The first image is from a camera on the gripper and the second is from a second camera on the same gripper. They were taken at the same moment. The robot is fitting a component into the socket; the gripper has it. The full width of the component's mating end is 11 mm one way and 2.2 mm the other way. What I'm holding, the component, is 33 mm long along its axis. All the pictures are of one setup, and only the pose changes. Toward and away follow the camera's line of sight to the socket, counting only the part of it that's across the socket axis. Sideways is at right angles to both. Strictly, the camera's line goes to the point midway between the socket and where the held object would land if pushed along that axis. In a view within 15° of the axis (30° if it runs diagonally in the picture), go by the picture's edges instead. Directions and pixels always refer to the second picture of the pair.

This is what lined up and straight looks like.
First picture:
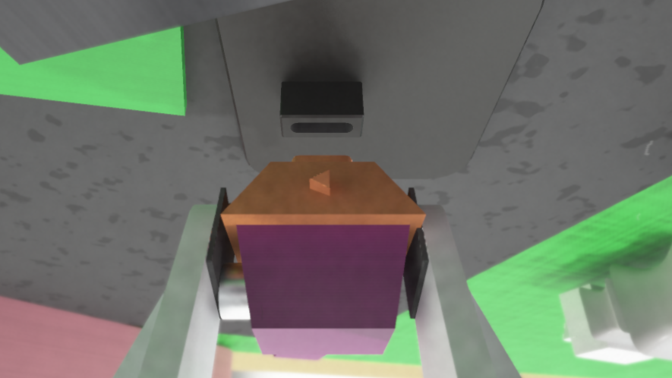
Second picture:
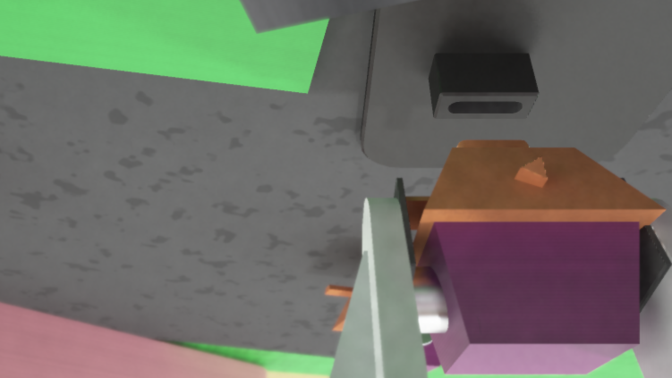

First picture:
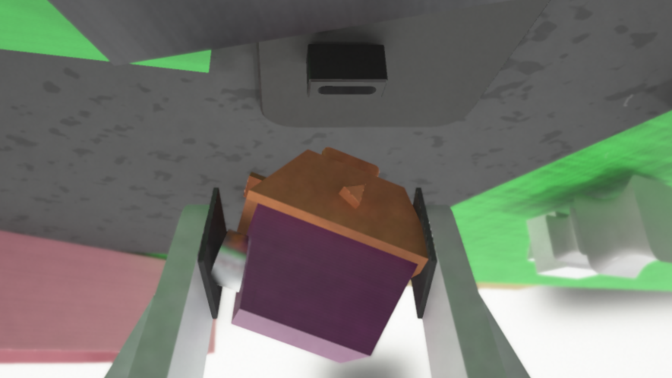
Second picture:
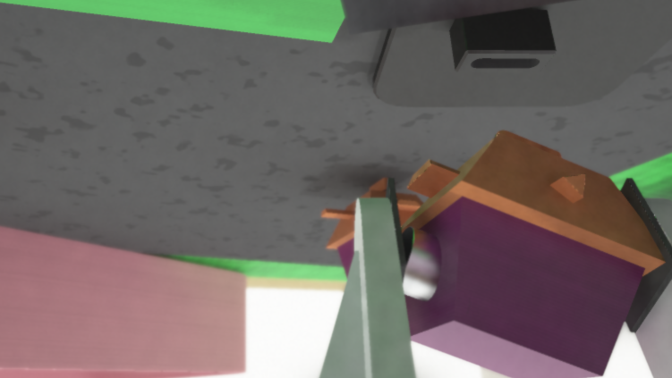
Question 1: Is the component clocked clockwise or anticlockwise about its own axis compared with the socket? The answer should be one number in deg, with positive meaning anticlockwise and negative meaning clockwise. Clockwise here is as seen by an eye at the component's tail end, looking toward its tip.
-9
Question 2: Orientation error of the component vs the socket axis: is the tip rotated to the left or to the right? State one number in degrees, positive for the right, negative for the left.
15
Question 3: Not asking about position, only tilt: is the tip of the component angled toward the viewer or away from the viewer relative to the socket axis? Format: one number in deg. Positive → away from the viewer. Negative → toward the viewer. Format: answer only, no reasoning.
13
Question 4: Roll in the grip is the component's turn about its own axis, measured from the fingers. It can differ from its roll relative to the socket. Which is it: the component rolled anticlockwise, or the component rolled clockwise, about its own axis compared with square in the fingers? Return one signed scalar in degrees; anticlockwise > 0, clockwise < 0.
-14

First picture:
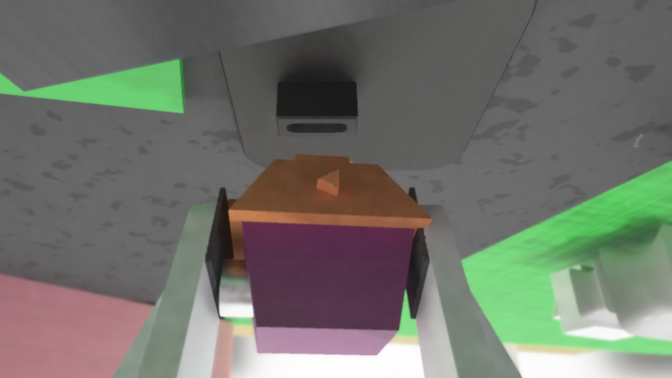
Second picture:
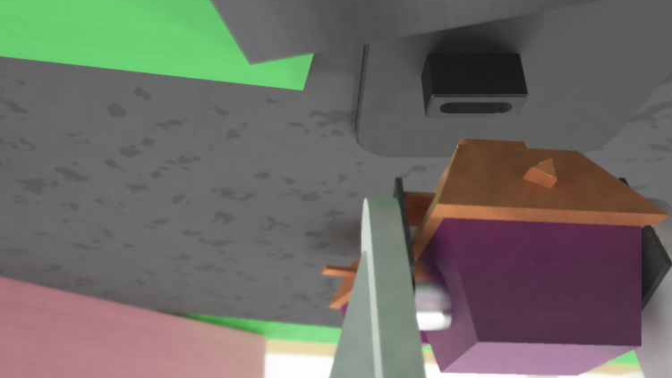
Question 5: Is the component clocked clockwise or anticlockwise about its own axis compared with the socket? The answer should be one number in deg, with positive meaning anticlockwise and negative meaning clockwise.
-5
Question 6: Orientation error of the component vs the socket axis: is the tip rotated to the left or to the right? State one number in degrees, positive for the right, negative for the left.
-1
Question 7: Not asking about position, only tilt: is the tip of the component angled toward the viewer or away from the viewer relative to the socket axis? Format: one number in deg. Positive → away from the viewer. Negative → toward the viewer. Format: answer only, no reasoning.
3
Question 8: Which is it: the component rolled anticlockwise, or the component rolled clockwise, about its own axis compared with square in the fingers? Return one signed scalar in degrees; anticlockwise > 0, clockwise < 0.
-5

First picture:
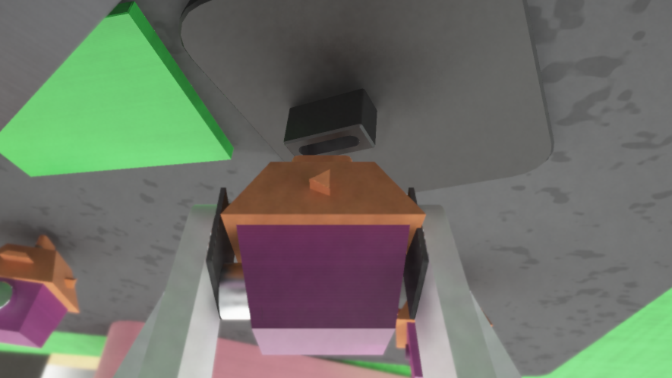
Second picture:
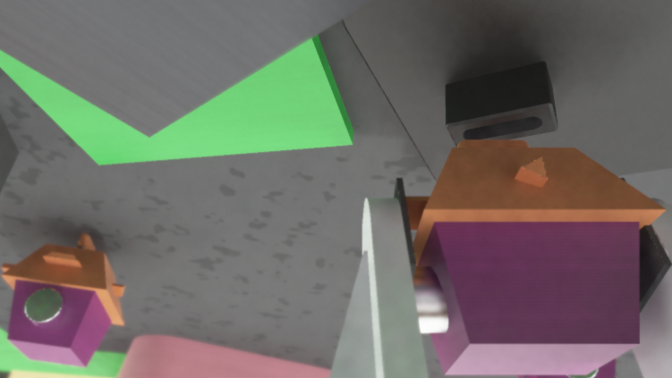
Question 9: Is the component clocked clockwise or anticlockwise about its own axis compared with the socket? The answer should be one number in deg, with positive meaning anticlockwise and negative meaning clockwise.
-27
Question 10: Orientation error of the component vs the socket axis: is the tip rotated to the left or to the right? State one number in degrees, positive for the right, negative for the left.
-5
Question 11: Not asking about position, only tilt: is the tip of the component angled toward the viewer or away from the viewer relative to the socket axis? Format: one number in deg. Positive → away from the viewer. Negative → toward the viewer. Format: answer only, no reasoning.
-3
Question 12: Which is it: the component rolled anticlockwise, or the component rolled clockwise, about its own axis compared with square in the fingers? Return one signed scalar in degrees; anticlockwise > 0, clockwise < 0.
0

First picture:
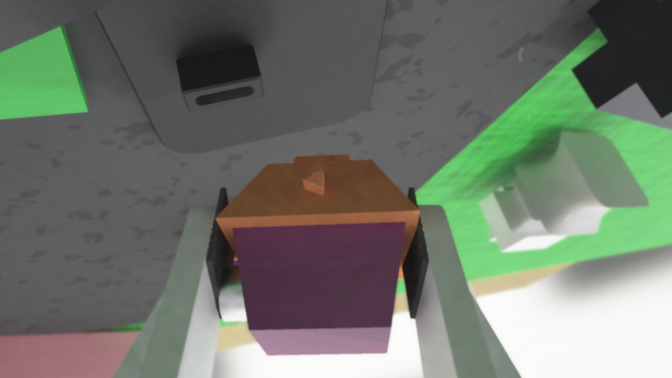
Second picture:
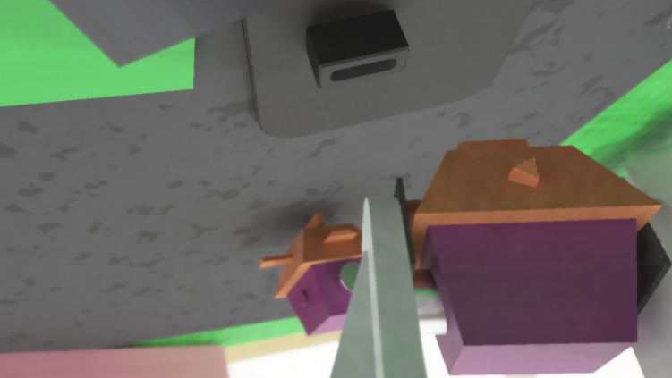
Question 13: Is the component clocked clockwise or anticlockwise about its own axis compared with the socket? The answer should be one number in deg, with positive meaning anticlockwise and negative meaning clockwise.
5
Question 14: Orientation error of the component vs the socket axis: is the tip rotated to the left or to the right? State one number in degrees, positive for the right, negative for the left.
12
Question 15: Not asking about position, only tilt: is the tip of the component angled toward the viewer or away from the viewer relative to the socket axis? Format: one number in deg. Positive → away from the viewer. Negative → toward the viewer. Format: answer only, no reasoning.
10
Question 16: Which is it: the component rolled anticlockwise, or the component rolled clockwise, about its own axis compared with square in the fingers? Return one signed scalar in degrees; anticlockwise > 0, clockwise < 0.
5
